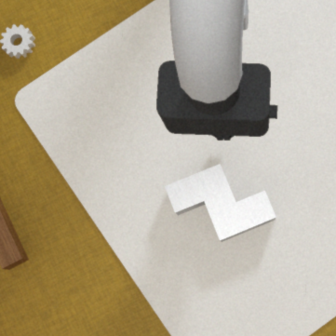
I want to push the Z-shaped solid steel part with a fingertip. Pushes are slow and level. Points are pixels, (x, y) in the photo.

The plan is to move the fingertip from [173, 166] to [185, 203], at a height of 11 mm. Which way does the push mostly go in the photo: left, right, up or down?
down

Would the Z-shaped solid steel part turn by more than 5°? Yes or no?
Yes
